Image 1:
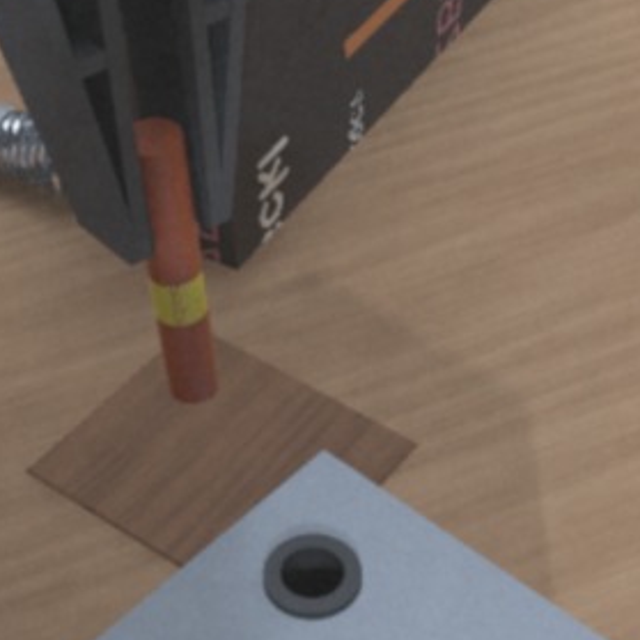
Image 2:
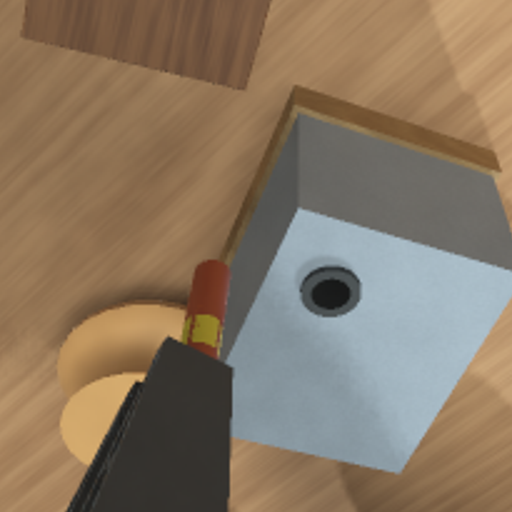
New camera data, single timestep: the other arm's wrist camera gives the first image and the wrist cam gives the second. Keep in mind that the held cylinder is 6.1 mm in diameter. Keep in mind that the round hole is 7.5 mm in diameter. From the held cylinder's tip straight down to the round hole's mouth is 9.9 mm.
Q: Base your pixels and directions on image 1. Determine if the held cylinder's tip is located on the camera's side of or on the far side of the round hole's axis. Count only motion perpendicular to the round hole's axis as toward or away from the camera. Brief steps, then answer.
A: Image 1: tip at [194, 385], round hole at [312, 572]
Image 2: tip at [212, 273], round hole at [331, 294]
Let g be the gap along the axis, d the offset away from image 1's camera, and s the offset to the right in image 1
s ≈ -12.1 mm
In image 1 it looks 22.7 mm out along the axis: 0.6 g + 0.8 d + 0.04 s = 22.7
In image 2 it looks -4.6 mm out along the axis: 0.67 g - 0.68 d - 0.3 s = -4.6
Solving: g = 9.7 mm, d = 21.7 mm
Final answer: Far side

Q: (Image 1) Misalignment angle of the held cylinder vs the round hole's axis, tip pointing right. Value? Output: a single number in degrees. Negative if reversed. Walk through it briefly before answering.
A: Tip at [194, 385]
30 mm back along its center line: [160, 185]
If it were straight, that would be at [171, 185]
The difference has a component of 10.9 px left
At about 9.64 px/mm, that's 10.9 / 9.64 = 1.1 mm
Its tail end leans asin(1.1 / 30) = 2° that way, so its tip points right
Final answer: +2

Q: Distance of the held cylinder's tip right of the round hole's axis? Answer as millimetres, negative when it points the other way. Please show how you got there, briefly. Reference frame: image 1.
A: Tip at [194, 385], round hole at [312, 572]
Gap along the axis ≈ 9.9 mm
Pushed straight in, it lands at [200, 440]
Its miss has a component of 101.6 px left
Scale that way ≈ 8.39 px/mm
Offset = 101.6 / 8.39 = 12.1 mm
Final answer: -12.1
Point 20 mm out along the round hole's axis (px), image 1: [308, 457]
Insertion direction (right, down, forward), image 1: [0.02, 0.63, 0.77]
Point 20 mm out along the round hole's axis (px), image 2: [334, 375]
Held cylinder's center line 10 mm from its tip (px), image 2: [205, 316]
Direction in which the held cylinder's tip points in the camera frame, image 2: [-0.05, -0.50, 0.86]
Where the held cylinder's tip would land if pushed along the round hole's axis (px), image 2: [217, 237]

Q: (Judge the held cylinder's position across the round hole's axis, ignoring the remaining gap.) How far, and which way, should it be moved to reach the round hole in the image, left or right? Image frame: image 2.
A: 21.0 mm right
